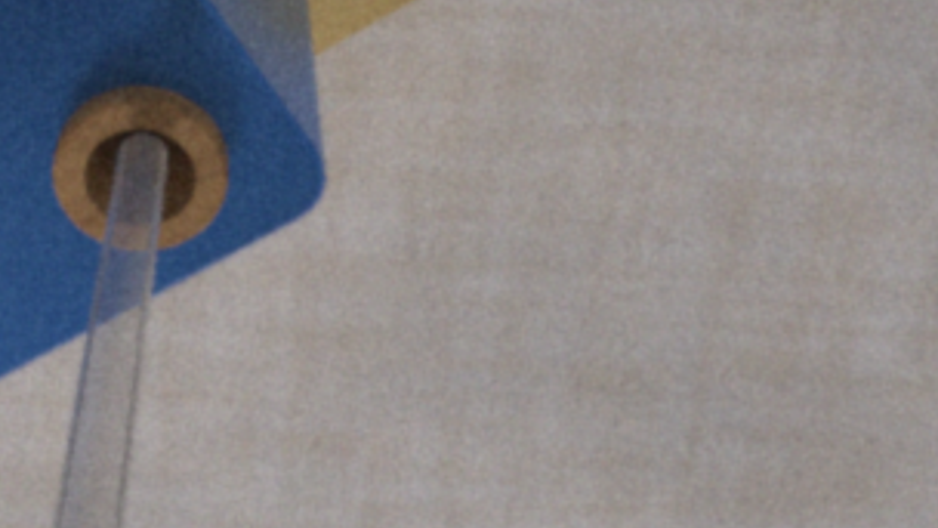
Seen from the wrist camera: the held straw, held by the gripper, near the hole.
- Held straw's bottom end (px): [143, 156]
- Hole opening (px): [140, 178]
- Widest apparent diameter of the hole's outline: 113 px
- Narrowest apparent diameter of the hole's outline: 97 px
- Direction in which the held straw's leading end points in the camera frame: [0.11, -0.29, 0.95]
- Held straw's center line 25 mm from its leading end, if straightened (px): [132, 313]
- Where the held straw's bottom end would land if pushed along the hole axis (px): [143, 149]
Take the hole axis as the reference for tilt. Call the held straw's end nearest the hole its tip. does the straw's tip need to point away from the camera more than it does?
no
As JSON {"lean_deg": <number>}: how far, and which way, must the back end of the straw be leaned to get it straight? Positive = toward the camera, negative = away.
{"lean_deg": -7}
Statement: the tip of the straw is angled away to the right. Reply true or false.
true
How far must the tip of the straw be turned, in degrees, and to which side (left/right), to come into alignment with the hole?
2 degrees, left
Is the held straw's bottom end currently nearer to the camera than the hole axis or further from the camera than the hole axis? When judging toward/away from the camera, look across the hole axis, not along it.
Nearer
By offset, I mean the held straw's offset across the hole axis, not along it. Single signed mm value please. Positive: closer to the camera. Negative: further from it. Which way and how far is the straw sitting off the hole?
3.1
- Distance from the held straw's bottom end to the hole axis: 3.1 mm
